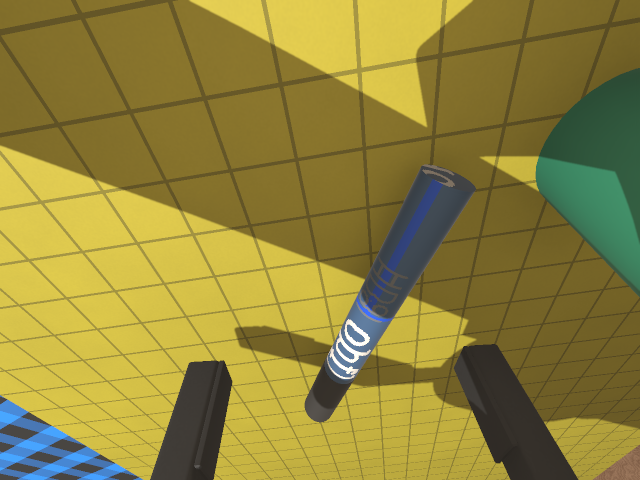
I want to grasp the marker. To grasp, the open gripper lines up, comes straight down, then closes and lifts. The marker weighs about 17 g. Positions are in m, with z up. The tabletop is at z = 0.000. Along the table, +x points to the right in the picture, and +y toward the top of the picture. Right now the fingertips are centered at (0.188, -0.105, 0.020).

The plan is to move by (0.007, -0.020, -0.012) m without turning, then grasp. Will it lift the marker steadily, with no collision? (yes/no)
yes
